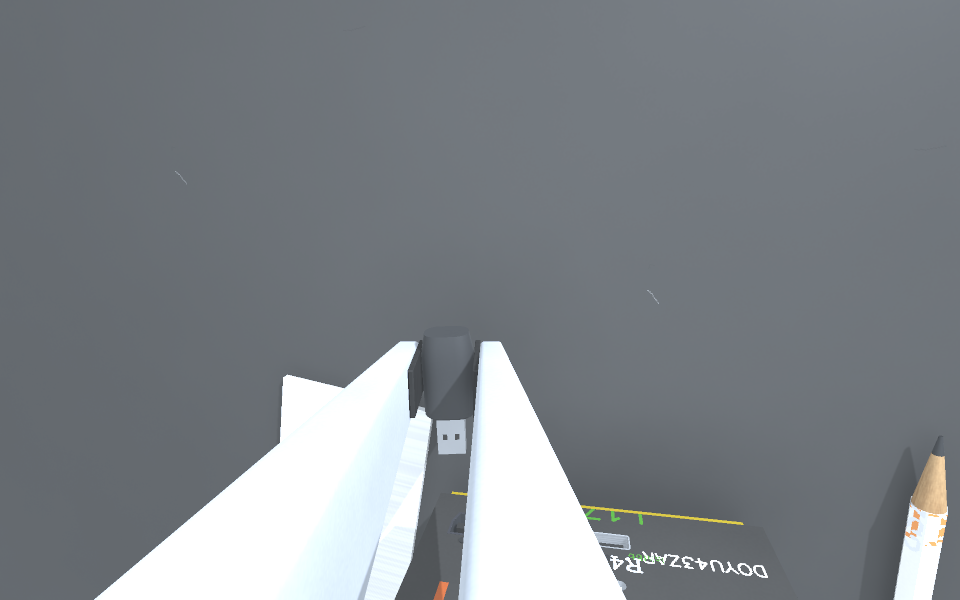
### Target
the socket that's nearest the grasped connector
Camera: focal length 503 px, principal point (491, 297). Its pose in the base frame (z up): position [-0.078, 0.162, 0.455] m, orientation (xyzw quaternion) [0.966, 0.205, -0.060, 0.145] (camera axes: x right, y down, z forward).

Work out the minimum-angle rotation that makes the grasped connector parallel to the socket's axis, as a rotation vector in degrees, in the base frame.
[0, 0, -1]
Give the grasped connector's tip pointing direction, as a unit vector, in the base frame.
[0.42, -0.91, 0.00]
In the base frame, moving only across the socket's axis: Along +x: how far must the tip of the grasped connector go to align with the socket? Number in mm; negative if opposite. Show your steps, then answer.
Move right ≈ 3.7 mm, along [0.89, 0.38, -0.25]
Move farther from the camera ≈ -9.4 mm, along [-0.23, -0.10, -0.97]
x: 3.7 × 0.89 + -9.4 × -0.23 = 5.5 mm
Answer: 5.5
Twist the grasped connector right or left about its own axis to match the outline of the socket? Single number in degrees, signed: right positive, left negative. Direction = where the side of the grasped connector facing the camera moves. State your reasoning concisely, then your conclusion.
Across its tip, its midline runs from (439, 448) to (466, 447)
Matched to the socket, that would run from (440, 446) to (466, 448)
So it's rolled about 10° right
Answer: -10
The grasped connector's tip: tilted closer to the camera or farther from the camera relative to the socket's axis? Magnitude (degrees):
0 deg
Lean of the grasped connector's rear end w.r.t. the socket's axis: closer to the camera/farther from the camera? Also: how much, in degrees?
0 deg
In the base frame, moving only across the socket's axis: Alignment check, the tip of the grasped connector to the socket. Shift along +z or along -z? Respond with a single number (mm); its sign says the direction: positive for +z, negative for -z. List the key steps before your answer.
Move right ≈ 3.7 mm, along [0.89, 0.38, -0.25]
Move farther from the camera ≈ -9.4 mm, along [-0.23, -0.10, -0.97]
z: 3.7 × -0.25 + -9.4 × -0.97 = 8.2 mm
Answer: 8.2
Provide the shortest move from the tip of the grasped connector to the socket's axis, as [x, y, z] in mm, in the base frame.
[5.5, 2.3, 8.2]
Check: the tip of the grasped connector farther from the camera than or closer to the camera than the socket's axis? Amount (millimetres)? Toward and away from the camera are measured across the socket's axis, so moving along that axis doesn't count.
9.4 mm farther
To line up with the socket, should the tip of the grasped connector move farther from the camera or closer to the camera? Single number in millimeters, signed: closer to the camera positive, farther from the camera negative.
9.4
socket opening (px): (467, 524)
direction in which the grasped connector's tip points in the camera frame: [0.03, 0.97, 0.25]
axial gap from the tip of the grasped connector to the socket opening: 19.4 mm
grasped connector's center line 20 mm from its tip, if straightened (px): (451, 386)
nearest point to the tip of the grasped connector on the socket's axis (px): (466, 465)
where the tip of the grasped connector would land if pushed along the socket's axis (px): (454, 503)
